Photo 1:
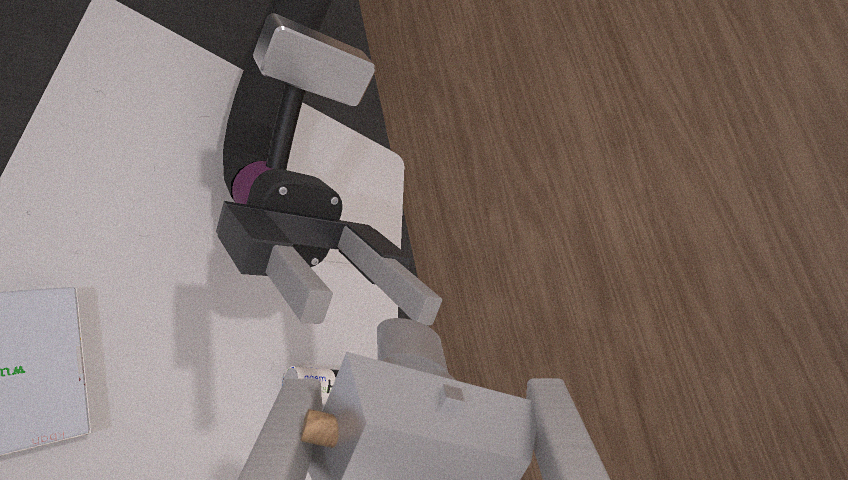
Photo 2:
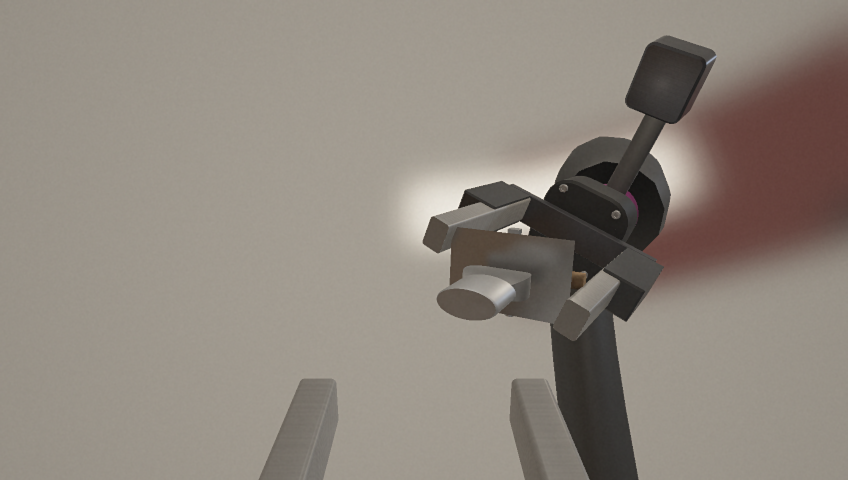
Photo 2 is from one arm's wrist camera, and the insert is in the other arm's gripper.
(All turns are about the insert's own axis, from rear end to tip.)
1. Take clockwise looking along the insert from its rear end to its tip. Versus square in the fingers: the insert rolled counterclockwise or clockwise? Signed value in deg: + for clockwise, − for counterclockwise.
22

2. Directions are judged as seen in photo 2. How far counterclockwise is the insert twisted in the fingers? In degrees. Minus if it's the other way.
22

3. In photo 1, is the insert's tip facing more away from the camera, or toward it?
Away

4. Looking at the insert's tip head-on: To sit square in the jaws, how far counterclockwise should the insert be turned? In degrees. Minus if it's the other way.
-22
